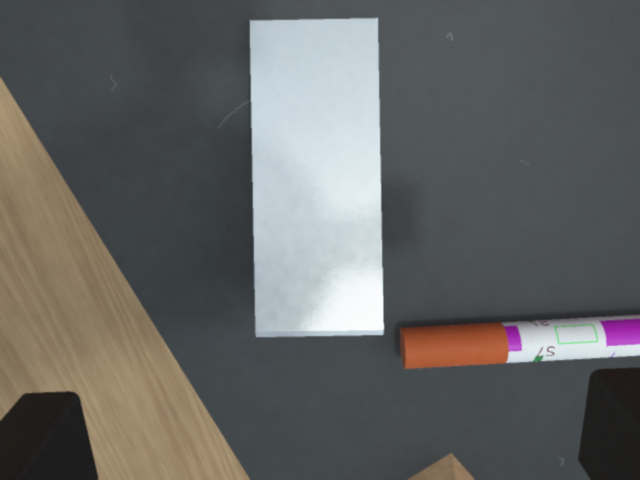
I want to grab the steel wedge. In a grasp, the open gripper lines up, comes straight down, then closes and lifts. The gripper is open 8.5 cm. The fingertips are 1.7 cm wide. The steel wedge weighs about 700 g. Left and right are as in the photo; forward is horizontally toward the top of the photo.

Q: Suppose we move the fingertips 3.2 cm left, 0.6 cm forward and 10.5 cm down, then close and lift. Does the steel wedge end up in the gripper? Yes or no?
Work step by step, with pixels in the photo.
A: Open fingertips: (117, 222) and (355, 211)
Their height above the table: 1.5 cm
Way in: a finger hits the steel wedge at (363, 249).
Answer: No

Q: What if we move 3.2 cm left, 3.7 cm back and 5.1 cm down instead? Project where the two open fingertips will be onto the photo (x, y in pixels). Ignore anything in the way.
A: (70, 422) and (366, 410)

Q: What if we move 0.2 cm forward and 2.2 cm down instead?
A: (130, 358) and (535, 340)
